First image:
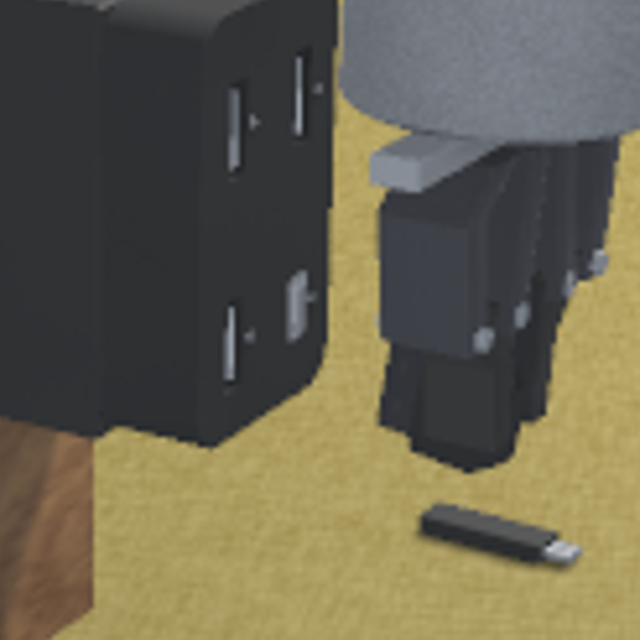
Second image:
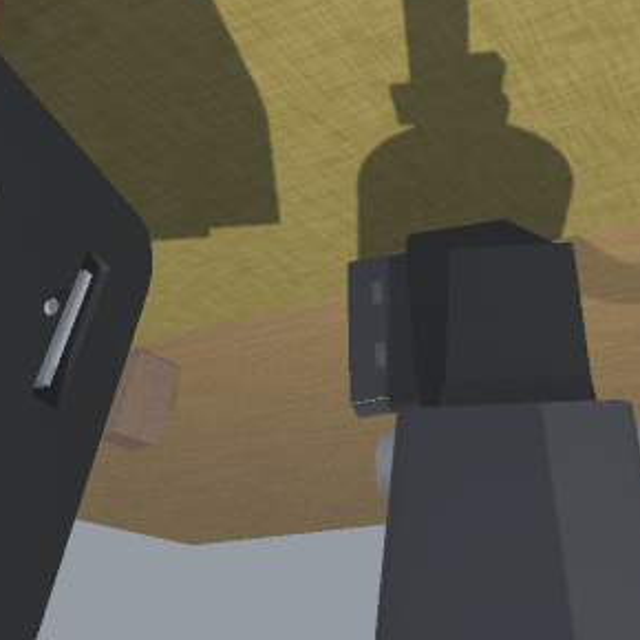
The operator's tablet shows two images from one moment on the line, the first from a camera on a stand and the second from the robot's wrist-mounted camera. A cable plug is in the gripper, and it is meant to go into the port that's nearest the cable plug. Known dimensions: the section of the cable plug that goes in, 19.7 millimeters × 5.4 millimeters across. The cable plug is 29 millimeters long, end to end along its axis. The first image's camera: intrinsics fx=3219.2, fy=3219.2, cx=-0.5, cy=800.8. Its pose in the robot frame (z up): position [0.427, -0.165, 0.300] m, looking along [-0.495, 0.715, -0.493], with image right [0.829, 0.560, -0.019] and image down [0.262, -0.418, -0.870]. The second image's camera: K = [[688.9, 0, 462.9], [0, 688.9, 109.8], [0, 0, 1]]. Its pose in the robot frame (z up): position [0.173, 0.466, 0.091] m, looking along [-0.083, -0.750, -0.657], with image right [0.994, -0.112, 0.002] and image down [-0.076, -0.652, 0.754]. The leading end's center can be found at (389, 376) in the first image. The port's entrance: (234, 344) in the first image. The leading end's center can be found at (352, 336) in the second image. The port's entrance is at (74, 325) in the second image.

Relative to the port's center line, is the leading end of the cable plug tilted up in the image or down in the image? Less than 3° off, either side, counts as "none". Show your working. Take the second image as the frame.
Leading end at (352, 336)
10 mm back along its center line: (426, 324)
If it were straight, that would be at (426, 332)
The difference has a component of 8.4 px up in the image
At about 7.91 px/mm, that's 8.4 / 7.91 = 1.1 mm
Its rear end leans asin(1.1 / 10) = 6° that way, so its leading end points down in the image
Final answer: down
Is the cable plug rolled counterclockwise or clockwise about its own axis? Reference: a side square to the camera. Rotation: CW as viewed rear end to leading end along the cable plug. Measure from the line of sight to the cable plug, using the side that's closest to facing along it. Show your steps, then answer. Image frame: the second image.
Across its leading end, its midline runs from (350, 271) to (353, 412)
Square to the camera, that would run from (344, 261) to (360, 416)
So it's rolled about 26° clockwise
Final answer: clockwise
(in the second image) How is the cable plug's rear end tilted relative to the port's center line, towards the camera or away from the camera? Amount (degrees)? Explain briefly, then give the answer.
If it were straight, the cable plug would be seen about 75° from end-on
It's seen about 80° from end-on
Its rear end leans 80 - 75 = 5° away from the camera, so its leading end points towards the camera
Final answer: away, 5°
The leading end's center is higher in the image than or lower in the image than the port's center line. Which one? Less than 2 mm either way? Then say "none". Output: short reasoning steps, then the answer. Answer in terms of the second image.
Leading end at (352, 336), port at (74, 325)
Gap along the axis ≈ 38.0 mm
Pushed straight in, it lands at (81, 349)
Its miss has a component of 25.4 px down in the image
Scale that way ≈ 7.73 px/mm
Offset = 25.4 / 7.73 = 3.3 mm
Final answer: lower
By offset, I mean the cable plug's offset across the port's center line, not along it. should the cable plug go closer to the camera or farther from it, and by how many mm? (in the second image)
closer to the camera, 2.1 mm
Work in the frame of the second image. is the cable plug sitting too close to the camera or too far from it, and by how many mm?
too far from the camera, 2.1 mm
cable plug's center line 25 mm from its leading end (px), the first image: (497, 417)
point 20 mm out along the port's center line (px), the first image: (318, 363)
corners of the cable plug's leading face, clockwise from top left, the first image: (391, 335), (404, 327), (388, 416), (374, 424)
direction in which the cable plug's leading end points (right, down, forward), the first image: [-0.80, -0.39, 0.45]
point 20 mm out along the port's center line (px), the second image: (215, 317)
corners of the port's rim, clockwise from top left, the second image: (89, 247), (110, 268), (57, 410), (30, 394)
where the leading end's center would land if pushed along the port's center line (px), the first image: (226, 340)
